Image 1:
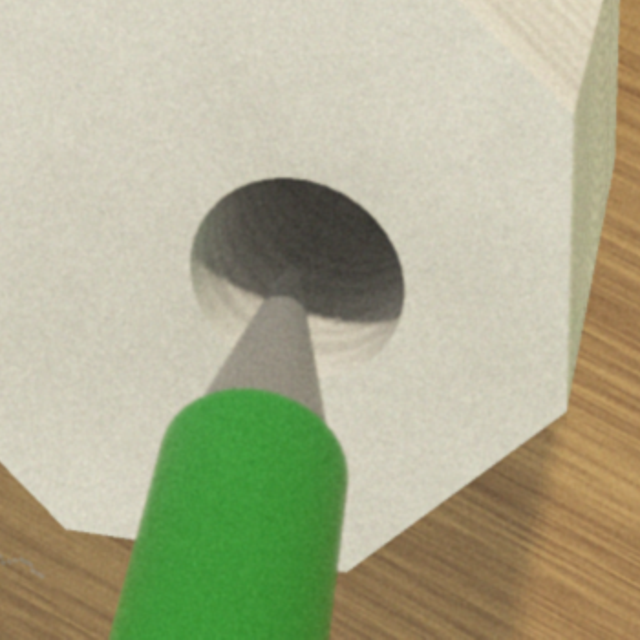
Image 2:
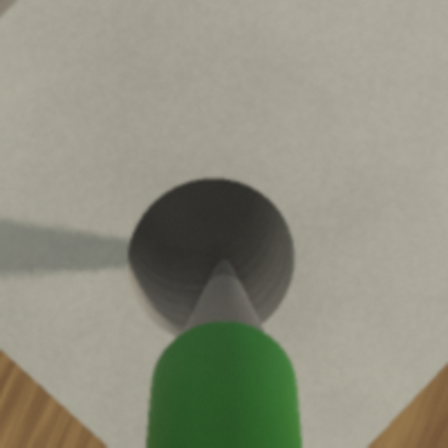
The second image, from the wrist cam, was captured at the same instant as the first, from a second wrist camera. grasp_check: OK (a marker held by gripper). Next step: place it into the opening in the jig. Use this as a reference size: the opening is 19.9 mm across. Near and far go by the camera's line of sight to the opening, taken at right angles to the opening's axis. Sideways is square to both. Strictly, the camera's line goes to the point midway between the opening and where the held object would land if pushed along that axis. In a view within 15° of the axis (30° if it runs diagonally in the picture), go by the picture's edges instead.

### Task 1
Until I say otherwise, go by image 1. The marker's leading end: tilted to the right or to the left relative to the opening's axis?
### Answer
left
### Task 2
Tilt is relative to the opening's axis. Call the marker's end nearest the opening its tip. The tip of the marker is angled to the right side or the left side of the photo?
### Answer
It is angled to the left side.
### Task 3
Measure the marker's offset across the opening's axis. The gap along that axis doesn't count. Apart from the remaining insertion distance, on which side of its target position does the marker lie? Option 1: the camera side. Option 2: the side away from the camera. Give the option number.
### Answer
1
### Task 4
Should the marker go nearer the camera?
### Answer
No
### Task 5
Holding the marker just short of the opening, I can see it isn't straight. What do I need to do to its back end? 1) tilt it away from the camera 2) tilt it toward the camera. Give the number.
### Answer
2
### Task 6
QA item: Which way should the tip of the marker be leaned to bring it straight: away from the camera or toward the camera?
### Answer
The tip should be leaned 2° away from the camera.
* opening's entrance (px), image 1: [295, 279]
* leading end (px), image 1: [290, 274]
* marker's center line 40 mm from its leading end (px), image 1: [231, 578]
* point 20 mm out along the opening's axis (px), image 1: [240, 387]
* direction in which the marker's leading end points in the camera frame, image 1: [0.20, -0.38, 0.90]
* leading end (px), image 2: [223, 265]
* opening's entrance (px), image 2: [211, 260]
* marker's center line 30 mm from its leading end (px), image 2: [223, 402]
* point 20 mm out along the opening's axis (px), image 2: [228, 322]
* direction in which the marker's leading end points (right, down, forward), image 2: [0.00, -0.18, 0.98]
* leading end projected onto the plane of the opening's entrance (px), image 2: [222, 260]
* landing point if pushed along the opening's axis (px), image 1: [295, 265]
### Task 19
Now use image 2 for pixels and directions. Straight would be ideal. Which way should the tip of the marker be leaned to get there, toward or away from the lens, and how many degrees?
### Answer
Away from the lens, 5°
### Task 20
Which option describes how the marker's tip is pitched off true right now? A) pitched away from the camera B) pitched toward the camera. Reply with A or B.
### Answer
B
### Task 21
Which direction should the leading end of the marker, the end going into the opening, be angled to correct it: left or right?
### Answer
left
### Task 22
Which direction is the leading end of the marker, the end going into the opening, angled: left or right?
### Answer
right
